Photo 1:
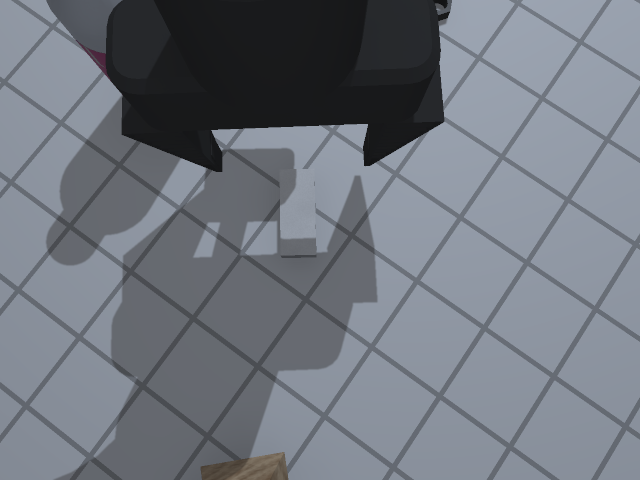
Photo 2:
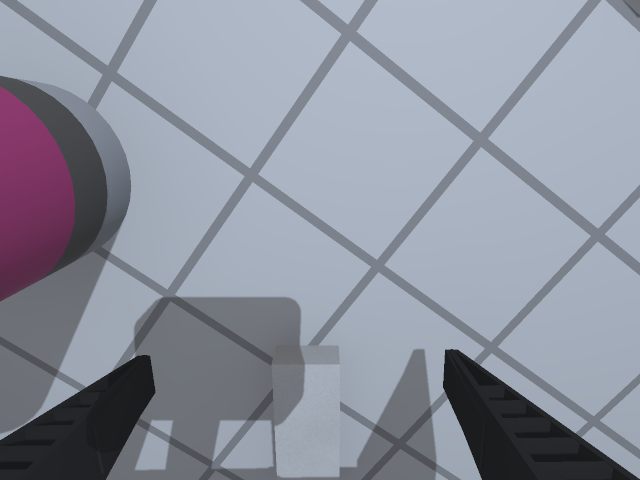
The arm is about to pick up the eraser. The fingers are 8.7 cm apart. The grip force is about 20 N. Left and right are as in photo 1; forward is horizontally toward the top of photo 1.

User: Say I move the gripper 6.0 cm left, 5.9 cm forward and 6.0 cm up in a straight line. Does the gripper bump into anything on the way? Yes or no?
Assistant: Yes
